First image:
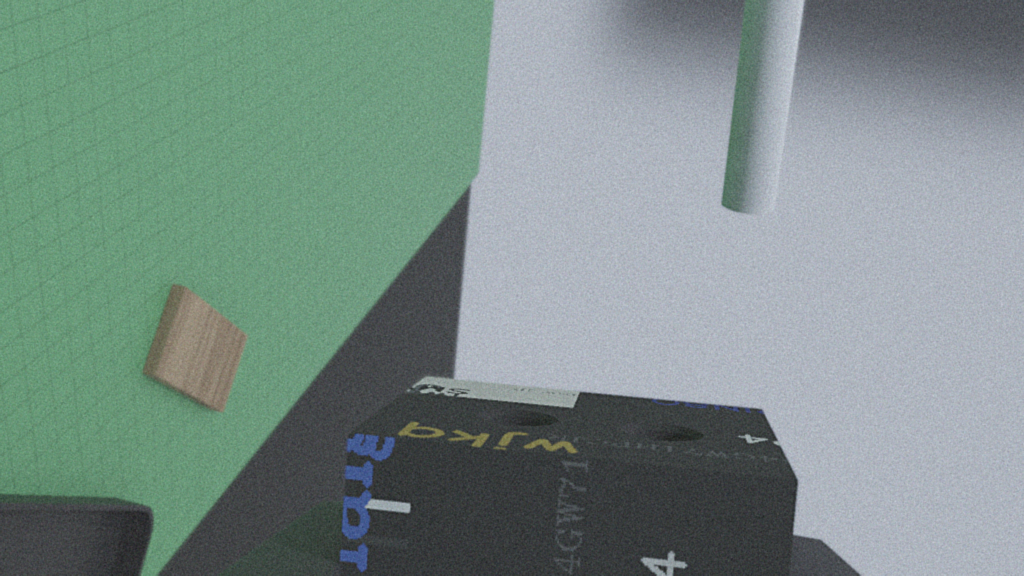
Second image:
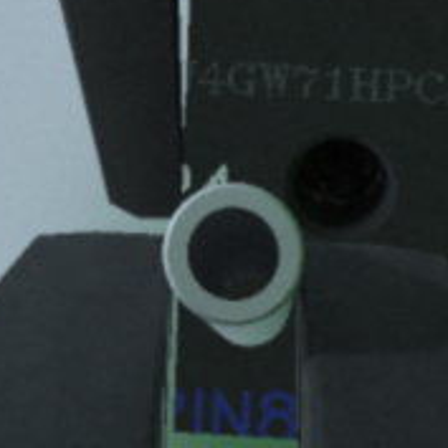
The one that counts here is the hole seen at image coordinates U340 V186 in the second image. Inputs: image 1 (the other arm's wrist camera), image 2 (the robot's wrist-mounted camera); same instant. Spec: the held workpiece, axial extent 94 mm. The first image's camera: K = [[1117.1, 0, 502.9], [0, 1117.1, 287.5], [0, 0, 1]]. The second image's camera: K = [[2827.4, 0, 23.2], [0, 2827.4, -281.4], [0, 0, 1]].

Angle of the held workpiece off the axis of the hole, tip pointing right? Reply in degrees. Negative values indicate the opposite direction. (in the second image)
-0.7
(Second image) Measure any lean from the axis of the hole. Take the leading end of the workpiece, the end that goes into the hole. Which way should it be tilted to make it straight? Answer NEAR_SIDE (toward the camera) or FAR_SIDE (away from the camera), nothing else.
NEAR_SIDE
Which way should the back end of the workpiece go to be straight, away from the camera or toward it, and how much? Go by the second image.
Away from the camera, 18.5 degrees.
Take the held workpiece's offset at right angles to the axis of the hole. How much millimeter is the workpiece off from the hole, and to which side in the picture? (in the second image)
7.7 mm to the left
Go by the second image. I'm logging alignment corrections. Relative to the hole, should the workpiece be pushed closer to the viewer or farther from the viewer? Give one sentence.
It should be pushed closer to the viewer.
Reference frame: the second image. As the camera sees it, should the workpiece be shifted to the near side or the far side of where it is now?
the near side
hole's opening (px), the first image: [662, 431]
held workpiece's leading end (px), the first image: [747, 205]
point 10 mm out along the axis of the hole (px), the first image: [669, 346]
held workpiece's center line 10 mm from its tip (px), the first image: [758, 121]
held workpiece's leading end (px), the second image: [248, 304]
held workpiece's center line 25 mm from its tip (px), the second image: [245, 295]
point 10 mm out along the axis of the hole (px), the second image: [344, 219]
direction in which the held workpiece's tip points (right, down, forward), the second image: [0.08, 0.22, 0.97]
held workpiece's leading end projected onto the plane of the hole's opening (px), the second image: [250, 209]
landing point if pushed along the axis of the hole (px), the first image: [726, 434]
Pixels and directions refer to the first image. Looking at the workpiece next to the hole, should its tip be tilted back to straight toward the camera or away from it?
Its tip should be tilted back toward the camera.
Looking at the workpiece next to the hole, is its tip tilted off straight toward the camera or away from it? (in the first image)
Its tip is tilted off away from the camera.
